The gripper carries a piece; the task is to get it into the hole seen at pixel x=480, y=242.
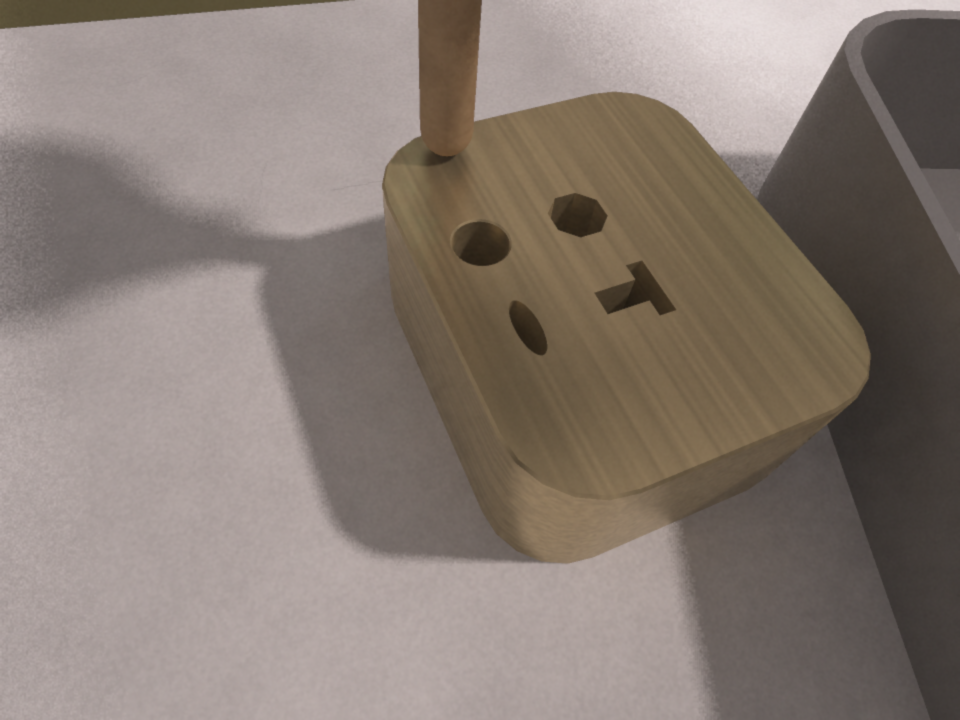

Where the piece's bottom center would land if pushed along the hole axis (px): x=446, y=149
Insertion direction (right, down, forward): [-0.06, 0.52, 0.85]
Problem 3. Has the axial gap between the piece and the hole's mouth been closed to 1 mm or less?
Yes
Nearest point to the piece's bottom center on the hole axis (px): x=480, y=241
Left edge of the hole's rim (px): x=451, y=240
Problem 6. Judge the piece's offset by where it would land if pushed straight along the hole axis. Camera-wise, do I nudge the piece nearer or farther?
nearer
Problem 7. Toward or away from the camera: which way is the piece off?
Away from the camera
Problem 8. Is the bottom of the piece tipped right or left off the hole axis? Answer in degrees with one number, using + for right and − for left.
0.0
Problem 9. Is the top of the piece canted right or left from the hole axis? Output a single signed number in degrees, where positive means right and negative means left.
0.0
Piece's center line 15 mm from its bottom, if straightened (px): x=448, y=57
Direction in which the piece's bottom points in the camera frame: [-0.06, 0.53, 0.85]
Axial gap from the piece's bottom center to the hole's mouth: 0 mm
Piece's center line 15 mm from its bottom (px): x=448, y=57
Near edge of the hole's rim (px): x=480, y=264
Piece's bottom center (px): x=446, y=149
